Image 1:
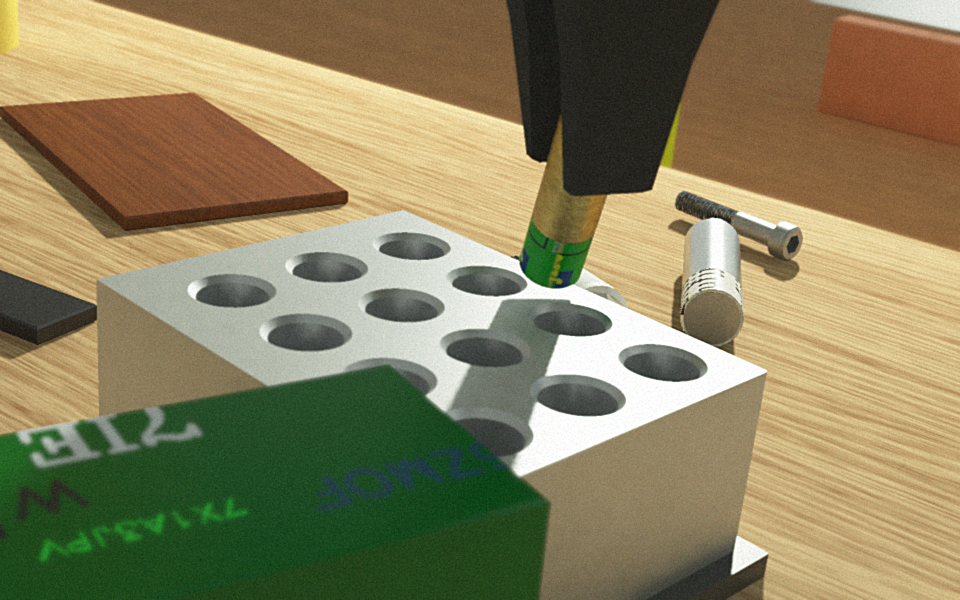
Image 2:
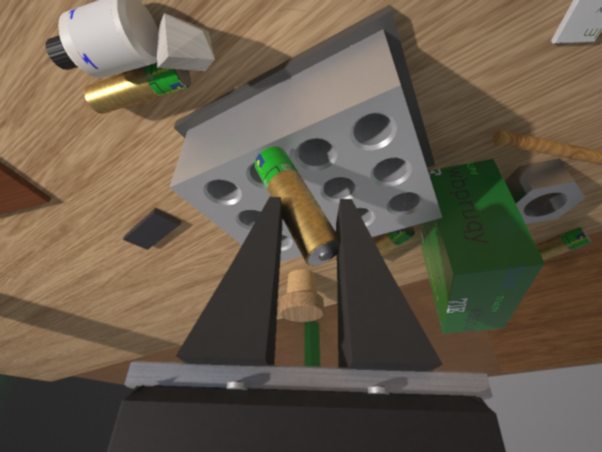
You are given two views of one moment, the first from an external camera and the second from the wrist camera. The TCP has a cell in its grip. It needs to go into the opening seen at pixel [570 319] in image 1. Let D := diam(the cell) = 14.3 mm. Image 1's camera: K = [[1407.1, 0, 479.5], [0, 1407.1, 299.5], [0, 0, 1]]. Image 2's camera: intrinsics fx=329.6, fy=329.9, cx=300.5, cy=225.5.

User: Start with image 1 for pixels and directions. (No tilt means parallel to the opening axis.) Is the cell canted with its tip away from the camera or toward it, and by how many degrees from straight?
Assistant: Tip away from the camera, 24°

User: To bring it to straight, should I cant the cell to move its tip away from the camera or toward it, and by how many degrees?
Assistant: Tip toward the camera, 24°

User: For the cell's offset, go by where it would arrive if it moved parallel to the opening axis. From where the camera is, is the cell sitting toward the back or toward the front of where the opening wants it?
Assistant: back

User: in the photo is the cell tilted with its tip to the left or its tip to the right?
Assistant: left

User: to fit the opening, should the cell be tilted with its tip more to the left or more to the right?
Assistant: right

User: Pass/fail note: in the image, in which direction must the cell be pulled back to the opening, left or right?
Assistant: Right

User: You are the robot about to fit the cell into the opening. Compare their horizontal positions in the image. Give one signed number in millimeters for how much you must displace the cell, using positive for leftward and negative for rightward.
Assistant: -5.8 mm
